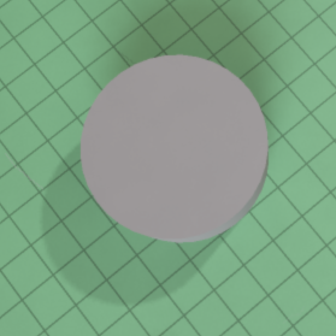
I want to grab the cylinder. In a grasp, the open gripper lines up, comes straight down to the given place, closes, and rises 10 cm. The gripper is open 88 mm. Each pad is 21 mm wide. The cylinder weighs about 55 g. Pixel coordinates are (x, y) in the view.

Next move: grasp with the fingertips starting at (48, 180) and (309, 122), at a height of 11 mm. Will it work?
Yes.
